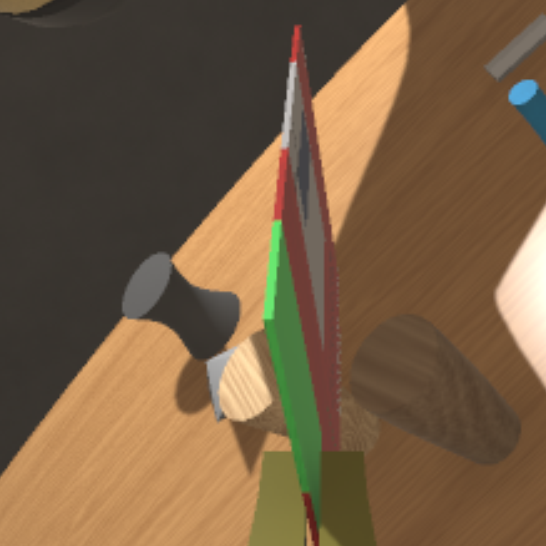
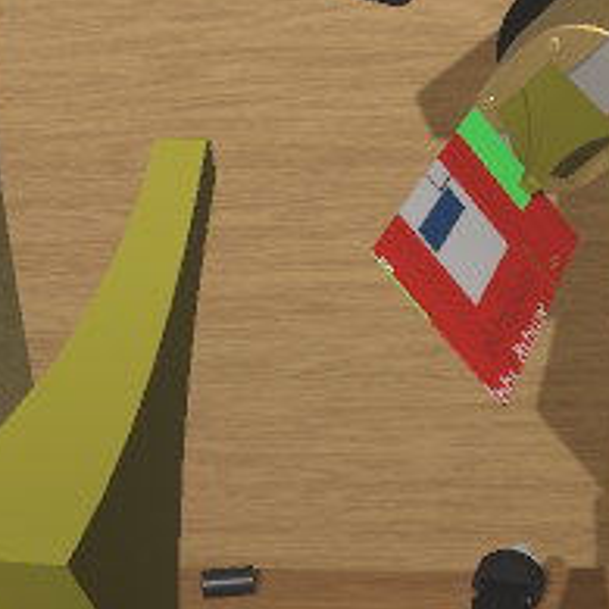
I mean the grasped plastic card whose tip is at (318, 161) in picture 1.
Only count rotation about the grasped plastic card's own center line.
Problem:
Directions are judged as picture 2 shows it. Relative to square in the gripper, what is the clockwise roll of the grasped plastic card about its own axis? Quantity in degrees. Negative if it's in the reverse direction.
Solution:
8

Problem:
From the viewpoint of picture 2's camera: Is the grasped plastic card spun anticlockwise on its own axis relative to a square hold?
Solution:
no
